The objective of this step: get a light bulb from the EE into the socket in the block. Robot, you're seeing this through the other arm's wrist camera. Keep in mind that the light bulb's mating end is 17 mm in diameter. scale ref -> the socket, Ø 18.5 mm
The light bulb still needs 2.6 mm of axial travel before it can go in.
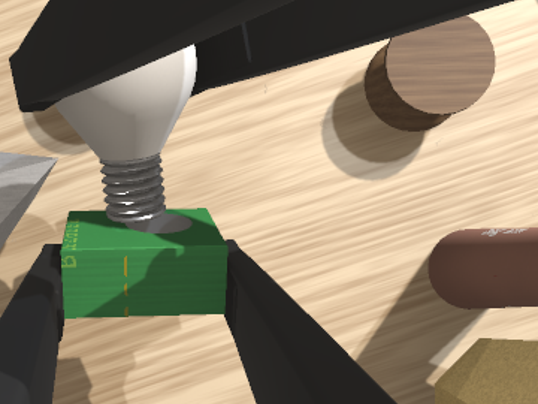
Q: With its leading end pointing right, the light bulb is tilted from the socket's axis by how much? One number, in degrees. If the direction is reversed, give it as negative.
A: 5

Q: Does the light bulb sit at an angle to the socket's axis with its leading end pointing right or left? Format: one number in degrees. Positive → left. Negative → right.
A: -5

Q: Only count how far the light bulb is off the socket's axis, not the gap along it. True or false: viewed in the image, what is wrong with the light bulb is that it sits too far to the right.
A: False

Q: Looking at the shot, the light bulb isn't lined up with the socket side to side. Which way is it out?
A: Left
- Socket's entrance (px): [158, 222]
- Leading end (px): [136, 213]
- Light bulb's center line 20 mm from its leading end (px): [128, 141]
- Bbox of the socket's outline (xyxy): [125, 213, 192, 233]
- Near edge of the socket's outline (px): [159, 233]
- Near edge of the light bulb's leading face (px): [136, 222]
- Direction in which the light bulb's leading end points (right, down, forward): [0.10, 0.92, 0.38]
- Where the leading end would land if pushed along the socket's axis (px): [136, 222]
